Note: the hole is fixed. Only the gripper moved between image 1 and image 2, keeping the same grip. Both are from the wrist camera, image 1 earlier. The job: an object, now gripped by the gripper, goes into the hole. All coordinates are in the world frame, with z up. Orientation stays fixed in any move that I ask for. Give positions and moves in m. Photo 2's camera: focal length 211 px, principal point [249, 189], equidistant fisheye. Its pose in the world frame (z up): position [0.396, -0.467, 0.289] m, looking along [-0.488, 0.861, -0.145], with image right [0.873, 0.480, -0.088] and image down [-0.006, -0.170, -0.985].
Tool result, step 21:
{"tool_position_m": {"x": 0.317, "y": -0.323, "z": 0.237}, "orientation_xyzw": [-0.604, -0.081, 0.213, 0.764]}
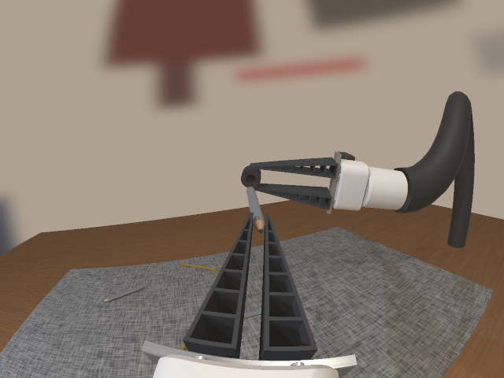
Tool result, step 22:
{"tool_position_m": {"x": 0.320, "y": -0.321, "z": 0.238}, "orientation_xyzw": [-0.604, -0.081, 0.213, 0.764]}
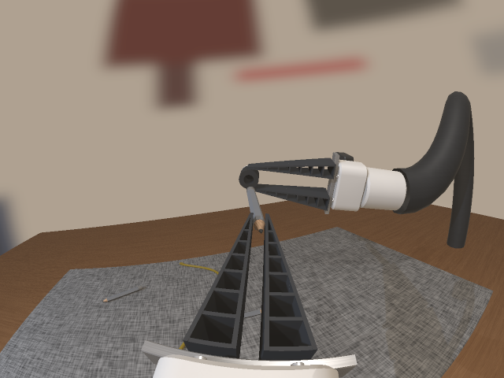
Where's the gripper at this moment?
{"x": 0.320, "y": -0.321, "z": 0.238}
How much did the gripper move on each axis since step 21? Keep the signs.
{"x": 0.003, "y": 0.002, "z": 0.001}
